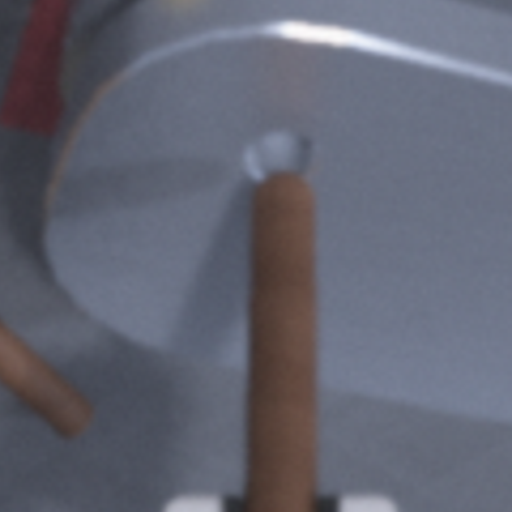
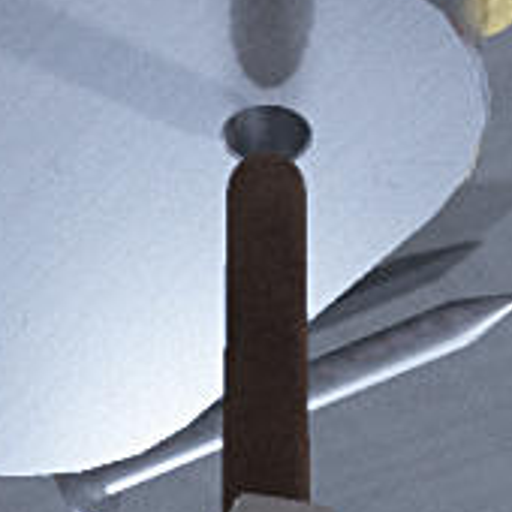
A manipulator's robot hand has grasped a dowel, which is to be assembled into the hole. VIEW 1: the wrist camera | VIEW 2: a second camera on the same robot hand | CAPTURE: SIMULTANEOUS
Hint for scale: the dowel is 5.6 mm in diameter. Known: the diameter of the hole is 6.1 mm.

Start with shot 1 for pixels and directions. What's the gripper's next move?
It's lined up and straight, so slide it straight in.
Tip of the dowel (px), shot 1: (283, 179)
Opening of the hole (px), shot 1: (283, 158)
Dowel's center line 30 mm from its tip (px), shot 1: (281, 476)
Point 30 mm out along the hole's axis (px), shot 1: (280, 450)
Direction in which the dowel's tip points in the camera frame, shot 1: [0.01, -0.78, 0.63]
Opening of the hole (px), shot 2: (266, 136)
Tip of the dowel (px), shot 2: (266, 161)
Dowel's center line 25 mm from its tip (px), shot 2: (265, 458)
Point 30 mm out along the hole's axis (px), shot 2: (266, 493)
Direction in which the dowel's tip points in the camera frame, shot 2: [0.01, -0.78, 0.63]
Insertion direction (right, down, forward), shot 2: [0.01, -0.78, 0.63]
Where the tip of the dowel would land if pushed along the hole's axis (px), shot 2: (266, 136)
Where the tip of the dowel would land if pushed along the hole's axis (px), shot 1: (283, 158)
